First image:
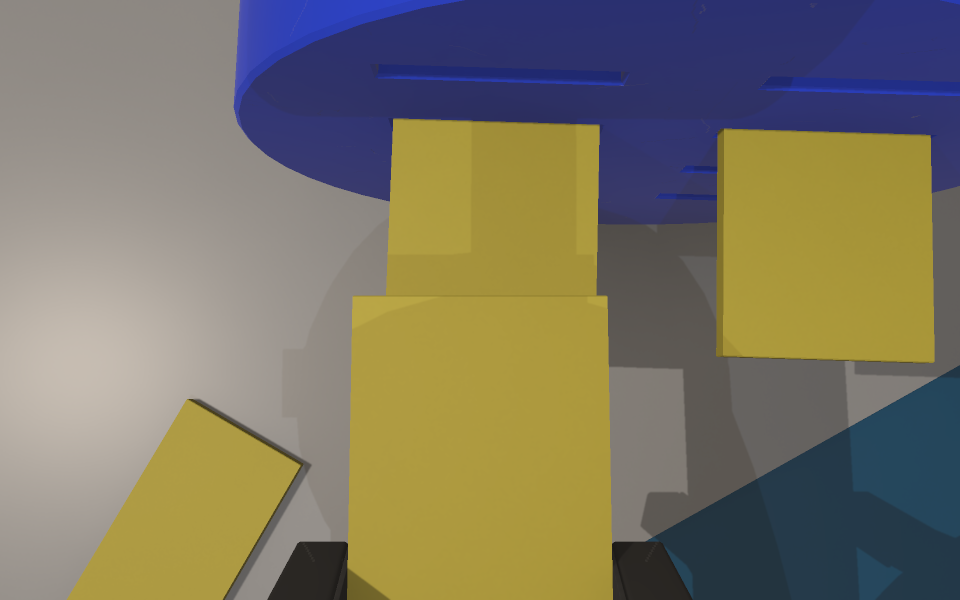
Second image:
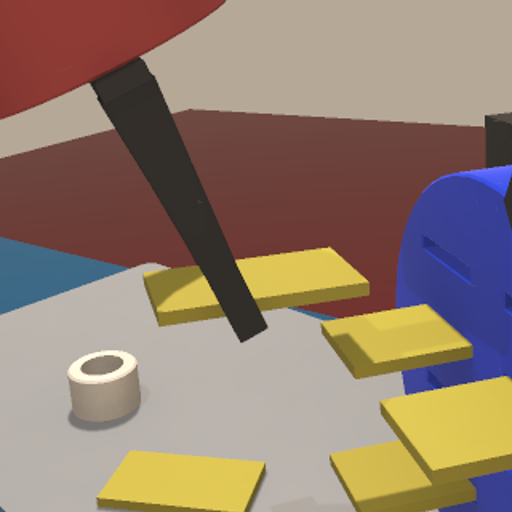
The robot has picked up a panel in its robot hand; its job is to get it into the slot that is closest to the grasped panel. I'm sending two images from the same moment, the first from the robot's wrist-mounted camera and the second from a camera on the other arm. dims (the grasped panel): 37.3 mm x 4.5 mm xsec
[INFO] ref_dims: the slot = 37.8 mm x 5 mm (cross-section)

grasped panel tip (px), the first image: [479, 297]
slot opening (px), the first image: [499, 75]
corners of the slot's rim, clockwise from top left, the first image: [374, 65], [626, 73], [620, 84], [377, 76]
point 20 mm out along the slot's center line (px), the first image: [495, 203]
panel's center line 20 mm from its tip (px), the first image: [479, 432]
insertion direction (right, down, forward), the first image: [0.03, -0.99, 0.10]
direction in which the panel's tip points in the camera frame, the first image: [0.00, -0.99, 0.12]
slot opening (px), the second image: [444, 257]
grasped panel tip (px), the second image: [349, 269]
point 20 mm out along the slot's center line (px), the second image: [390, 266]
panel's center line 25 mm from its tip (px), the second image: [278, 279]
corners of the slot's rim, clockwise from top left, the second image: [422, 234], [469, 268], [470, 283], [422, 247]
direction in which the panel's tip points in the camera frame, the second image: [0.97, -0.10, 0.23]
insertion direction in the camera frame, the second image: [0.97, -0.12, 0.20]
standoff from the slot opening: 34.2 mm
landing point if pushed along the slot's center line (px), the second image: [442, 254]
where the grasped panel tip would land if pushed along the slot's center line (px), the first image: [486, 74]
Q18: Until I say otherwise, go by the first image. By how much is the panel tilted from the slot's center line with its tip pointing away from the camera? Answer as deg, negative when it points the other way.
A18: 2
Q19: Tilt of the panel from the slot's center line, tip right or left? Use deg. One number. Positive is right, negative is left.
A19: -2
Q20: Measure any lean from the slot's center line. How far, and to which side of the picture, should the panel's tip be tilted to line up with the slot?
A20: 2° to the right
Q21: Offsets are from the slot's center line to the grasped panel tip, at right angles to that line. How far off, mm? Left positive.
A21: 1.9 mm
